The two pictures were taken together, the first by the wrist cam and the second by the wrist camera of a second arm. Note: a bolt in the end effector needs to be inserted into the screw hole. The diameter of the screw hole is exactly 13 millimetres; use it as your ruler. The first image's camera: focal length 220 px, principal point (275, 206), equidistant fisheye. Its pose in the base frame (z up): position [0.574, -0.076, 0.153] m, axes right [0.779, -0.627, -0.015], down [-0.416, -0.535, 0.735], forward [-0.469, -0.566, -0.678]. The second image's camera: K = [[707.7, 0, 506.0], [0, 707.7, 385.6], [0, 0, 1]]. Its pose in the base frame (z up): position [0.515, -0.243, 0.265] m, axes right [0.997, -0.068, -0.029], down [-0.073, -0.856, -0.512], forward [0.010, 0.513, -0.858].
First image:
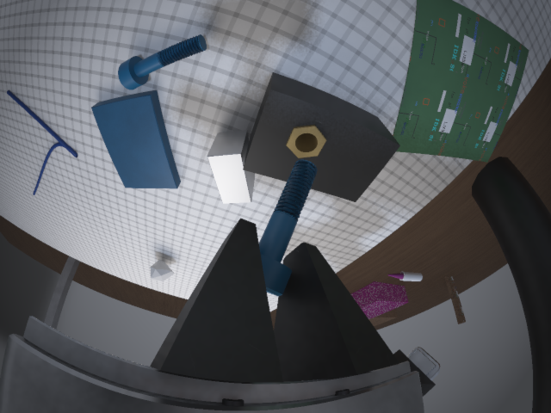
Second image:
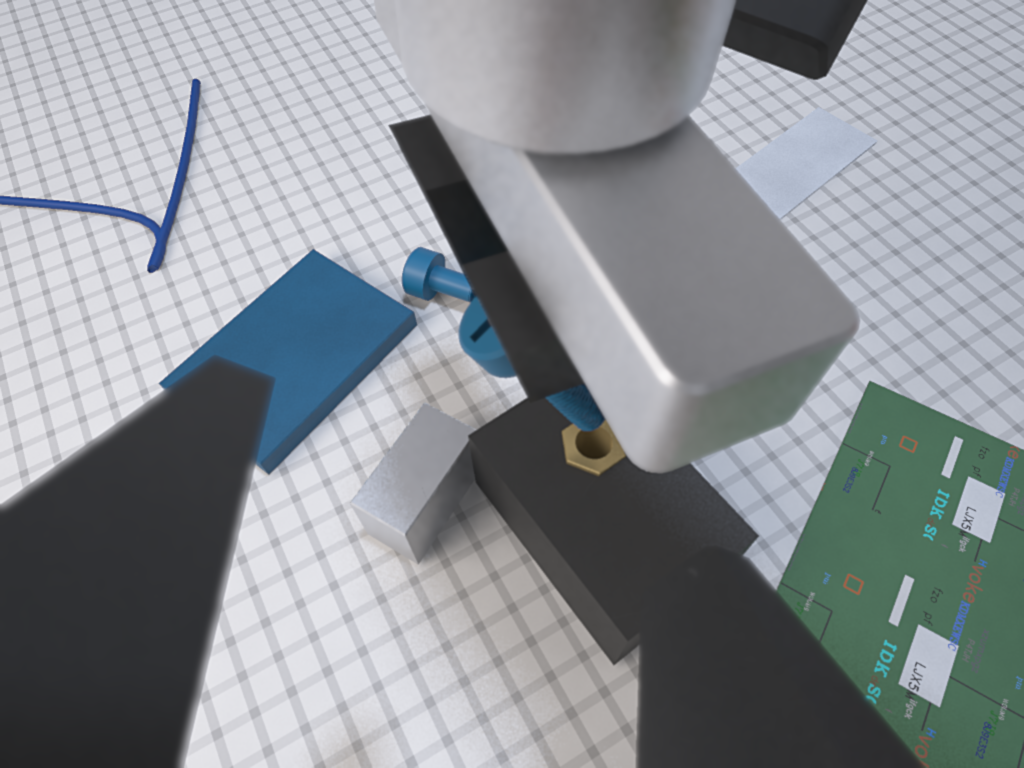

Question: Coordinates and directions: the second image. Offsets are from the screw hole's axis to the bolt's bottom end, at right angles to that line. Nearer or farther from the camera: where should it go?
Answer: farther

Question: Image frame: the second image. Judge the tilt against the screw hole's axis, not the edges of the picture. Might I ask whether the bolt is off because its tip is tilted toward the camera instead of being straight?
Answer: No

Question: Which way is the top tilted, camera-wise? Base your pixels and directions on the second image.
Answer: Toward the camera.

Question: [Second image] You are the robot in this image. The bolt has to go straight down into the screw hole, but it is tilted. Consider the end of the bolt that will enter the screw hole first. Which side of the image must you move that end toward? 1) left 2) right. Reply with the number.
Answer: 1

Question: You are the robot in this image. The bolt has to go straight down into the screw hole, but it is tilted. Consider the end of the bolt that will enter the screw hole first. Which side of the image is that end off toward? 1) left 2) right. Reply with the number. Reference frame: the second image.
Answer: 2
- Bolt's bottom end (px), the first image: (306, 167)
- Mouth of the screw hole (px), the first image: (306, 143)
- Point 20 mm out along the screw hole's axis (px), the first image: (310, 163)
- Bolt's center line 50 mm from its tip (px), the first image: (266, 260)
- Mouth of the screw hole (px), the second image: (593, 442)
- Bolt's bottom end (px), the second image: (590, 414)
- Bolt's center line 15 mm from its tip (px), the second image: (571, 395)
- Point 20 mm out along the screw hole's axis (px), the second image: (598, 414)
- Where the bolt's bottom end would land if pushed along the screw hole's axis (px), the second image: (586, 443)
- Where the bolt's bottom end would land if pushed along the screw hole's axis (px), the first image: (303, 145)
